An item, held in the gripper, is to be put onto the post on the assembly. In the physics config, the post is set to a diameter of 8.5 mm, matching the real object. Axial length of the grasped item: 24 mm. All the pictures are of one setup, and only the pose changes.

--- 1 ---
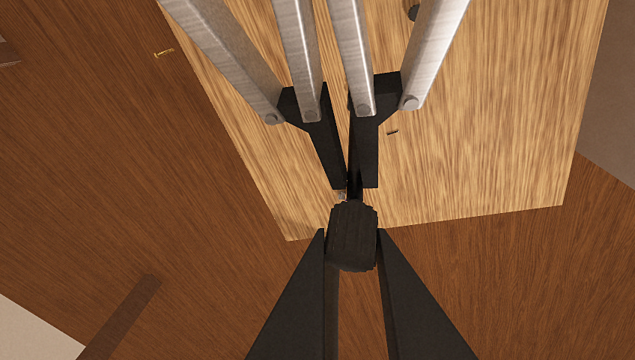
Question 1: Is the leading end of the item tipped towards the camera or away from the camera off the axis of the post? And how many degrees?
Away, 9°
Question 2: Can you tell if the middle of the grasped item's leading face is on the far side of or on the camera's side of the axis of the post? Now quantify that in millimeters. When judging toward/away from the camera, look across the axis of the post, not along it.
0 mm
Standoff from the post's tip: 7 mm

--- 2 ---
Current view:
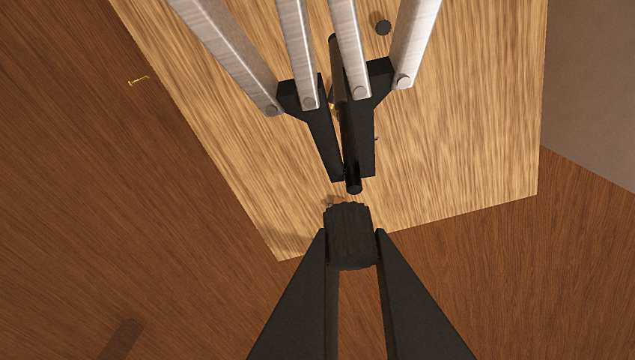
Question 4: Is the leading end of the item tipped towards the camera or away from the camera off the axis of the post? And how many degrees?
0°
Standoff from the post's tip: 12 mm

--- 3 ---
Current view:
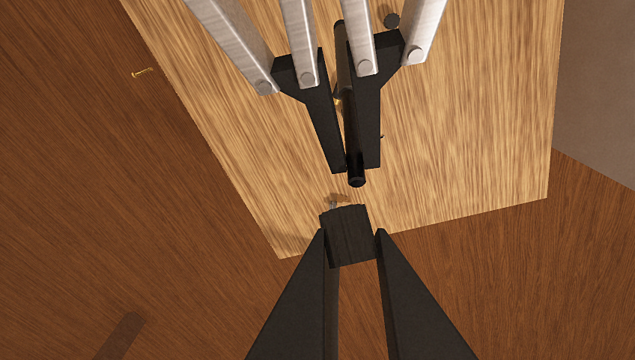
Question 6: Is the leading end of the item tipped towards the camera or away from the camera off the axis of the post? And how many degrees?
Towards, 18°
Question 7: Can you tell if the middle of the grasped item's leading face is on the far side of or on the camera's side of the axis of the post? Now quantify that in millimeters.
Far side, 8 mm
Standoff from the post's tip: 10 mm

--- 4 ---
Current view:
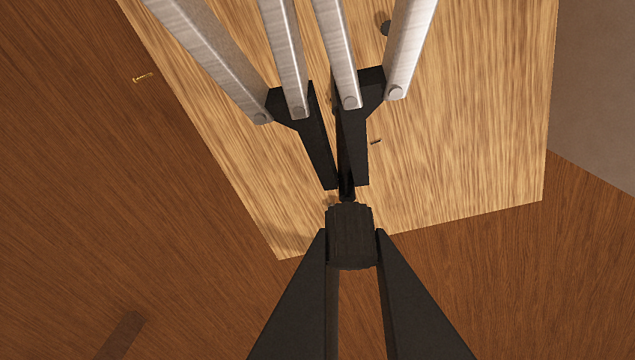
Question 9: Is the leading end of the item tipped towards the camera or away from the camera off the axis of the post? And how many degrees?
0°
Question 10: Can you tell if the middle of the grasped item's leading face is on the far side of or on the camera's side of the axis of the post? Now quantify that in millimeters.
0 mm
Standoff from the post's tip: 7 mm

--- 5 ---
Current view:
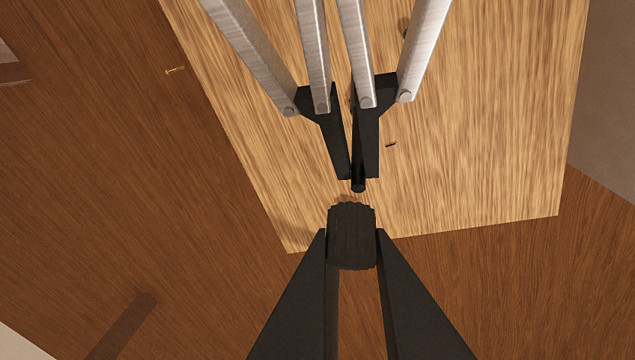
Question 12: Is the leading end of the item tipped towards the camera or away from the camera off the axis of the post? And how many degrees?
0°
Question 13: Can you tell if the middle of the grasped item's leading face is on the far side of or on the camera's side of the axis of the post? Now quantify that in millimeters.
Camera's side, 10 mm
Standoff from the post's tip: 20 mm

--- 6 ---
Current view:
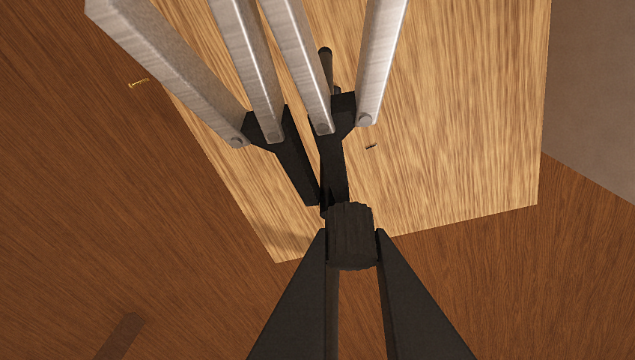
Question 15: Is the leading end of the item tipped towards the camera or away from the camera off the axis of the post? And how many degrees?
Away, 1°
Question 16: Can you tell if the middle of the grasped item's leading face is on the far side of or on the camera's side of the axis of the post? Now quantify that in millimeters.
Camera's side, 6 mm
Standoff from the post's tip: 1 mm

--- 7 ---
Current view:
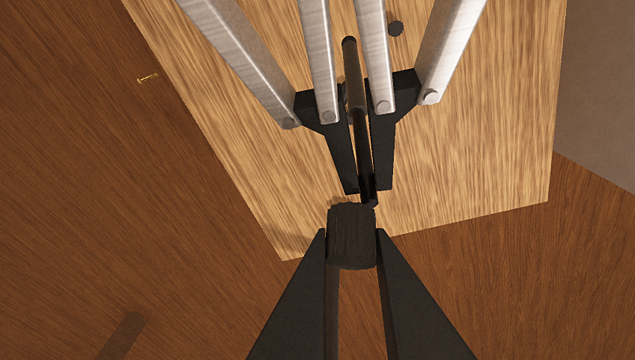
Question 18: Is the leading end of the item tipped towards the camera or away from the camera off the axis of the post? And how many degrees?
Towards, 1°
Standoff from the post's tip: 4 mm
